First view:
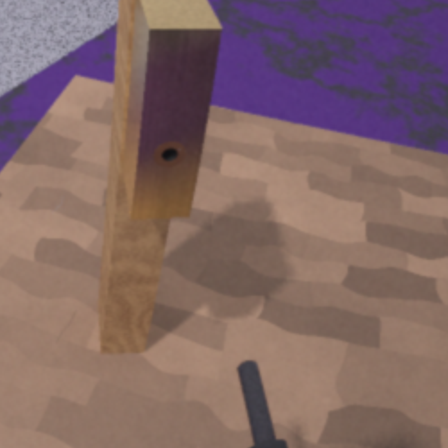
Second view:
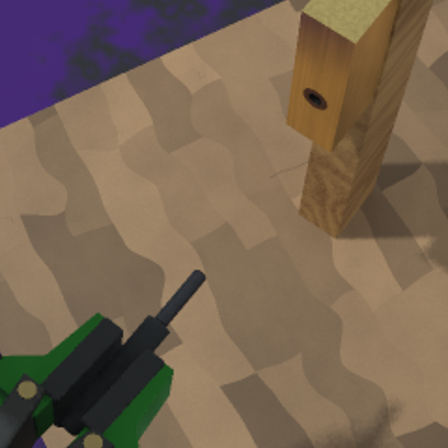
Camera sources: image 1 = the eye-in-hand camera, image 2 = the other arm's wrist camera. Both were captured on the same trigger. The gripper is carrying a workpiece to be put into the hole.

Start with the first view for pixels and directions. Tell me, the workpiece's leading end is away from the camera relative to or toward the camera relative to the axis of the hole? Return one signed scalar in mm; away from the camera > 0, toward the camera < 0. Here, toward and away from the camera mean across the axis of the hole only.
4

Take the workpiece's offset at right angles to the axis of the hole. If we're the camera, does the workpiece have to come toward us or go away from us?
toward us

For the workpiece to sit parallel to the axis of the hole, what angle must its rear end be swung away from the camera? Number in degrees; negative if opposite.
0

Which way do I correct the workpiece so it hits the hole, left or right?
left

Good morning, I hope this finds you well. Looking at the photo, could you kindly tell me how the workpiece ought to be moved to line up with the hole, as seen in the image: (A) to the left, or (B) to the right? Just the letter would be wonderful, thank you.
A
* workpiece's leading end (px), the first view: [246, 363]
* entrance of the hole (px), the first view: [169, 154]
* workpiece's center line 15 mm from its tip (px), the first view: [263, 432]
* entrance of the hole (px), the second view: [315, 99]
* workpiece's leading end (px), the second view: [201, 273]
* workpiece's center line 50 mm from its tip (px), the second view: [78, 418]
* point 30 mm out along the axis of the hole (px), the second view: [253, 173]
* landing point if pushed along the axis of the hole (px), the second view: [332, 114]
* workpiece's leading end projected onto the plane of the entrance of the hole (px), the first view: [192, 159]
